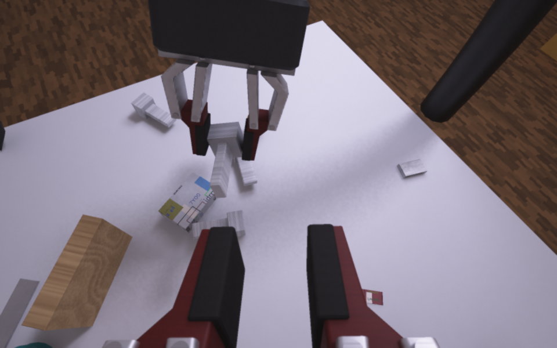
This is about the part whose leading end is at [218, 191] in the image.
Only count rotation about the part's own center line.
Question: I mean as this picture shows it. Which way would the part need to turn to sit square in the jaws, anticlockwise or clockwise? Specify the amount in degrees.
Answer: Clockwise, 16 degrees
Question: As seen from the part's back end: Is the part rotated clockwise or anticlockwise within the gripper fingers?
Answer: Clockwise
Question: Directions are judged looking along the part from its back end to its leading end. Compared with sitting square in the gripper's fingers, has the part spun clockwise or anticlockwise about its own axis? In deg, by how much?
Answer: Clockwise, 16 degrees
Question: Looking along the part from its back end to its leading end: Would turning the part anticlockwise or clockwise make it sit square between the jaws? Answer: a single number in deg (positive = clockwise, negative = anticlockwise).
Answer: -16
